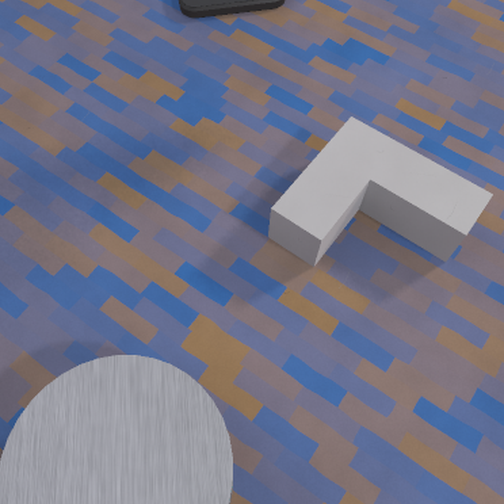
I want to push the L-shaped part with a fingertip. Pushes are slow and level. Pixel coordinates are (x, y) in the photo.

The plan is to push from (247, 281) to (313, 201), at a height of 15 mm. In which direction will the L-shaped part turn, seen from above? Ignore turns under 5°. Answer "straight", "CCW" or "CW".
CW
